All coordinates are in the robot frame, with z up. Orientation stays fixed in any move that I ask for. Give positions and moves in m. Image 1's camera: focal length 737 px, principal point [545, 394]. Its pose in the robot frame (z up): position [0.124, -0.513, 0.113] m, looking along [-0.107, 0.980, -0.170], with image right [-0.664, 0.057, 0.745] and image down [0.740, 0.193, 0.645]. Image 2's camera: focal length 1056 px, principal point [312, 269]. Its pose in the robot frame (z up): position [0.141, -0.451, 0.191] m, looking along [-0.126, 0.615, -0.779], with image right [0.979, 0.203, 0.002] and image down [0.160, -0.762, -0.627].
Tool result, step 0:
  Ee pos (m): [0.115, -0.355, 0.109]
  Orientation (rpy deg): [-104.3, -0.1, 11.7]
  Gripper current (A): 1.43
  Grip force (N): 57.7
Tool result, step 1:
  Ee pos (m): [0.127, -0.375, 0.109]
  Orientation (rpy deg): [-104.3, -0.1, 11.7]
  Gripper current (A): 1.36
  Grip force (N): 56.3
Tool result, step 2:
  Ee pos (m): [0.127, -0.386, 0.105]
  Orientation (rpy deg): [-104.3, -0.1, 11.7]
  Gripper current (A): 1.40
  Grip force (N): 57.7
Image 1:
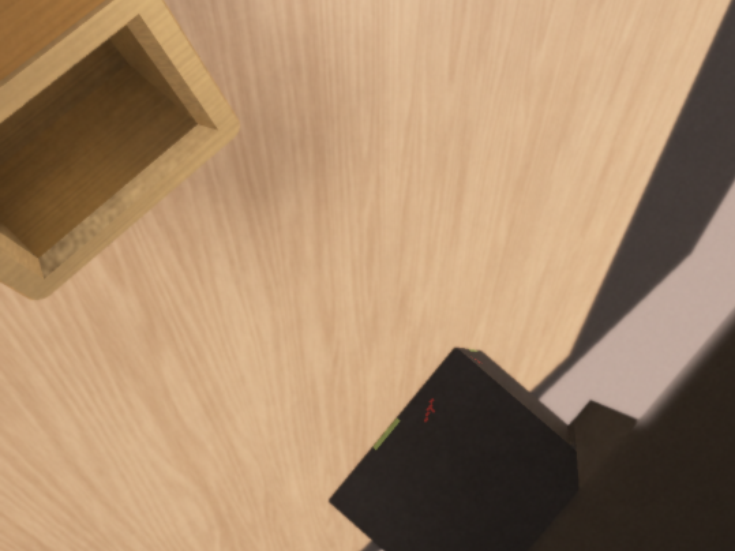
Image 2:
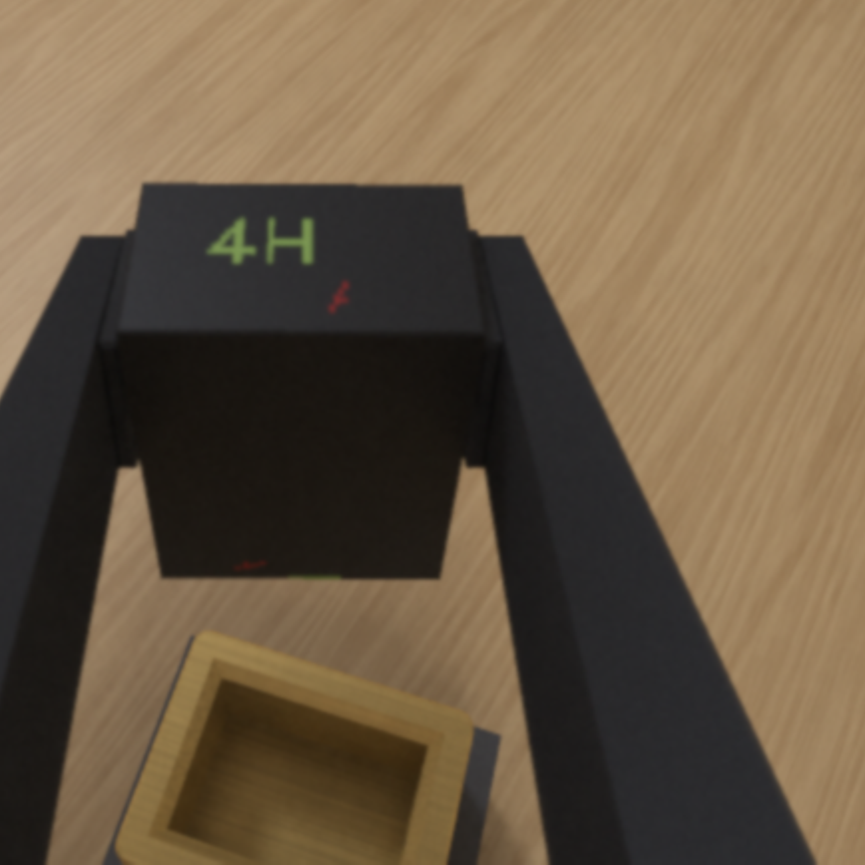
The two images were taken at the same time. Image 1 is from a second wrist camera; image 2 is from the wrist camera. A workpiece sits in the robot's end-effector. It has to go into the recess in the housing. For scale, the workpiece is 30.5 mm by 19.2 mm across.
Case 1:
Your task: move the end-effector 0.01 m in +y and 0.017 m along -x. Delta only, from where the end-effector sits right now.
[-0.017, 0.010, 0.000]
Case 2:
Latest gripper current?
1.40 A
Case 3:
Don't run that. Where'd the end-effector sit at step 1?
[0.127, -0.375, 0.109]
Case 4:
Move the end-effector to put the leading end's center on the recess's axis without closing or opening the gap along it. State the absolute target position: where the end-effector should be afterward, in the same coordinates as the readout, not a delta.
[0.130, -0.401, 0.105]
